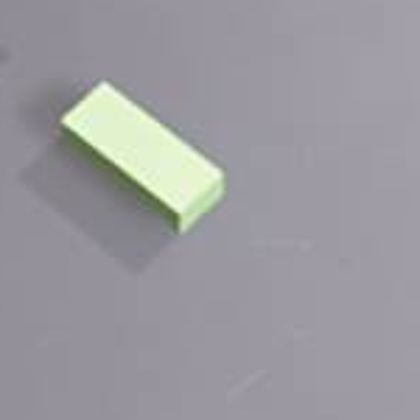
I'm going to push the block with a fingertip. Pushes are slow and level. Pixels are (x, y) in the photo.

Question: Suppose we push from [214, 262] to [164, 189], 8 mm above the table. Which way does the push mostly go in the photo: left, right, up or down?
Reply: up

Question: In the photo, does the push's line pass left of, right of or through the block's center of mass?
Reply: Through it

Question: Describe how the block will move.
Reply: It slides along with almost no turn.
